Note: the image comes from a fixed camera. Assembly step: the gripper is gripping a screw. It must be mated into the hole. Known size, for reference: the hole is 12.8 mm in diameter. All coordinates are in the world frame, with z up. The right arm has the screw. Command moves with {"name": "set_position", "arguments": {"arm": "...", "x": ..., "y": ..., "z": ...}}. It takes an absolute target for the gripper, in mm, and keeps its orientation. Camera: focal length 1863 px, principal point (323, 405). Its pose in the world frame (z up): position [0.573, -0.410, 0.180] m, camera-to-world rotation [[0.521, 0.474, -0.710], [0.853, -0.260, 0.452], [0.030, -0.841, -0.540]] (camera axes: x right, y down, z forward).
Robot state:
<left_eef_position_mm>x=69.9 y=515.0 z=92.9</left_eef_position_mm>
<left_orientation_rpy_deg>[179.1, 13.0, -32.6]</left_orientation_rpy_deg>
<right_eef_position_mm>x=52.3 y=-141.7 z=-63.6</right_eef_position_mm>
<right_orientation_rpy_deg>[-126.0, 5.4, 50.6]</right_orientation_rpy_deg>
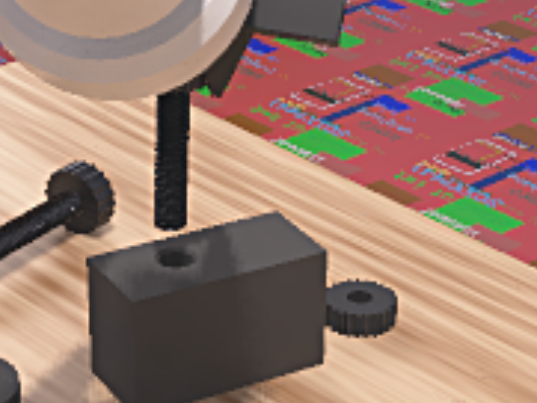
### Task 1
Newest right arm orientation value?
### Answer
[-126.0, 5.4, 50.6]

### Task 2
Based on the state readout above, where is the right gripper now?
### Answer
x=52.3 y=-141.7 z=-63.6

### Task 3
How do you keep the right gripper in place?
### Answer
{"name": "set_position", "arguments": {"arm": "right", "x": 52.3, "y": -141.7, "z": -63.6}}
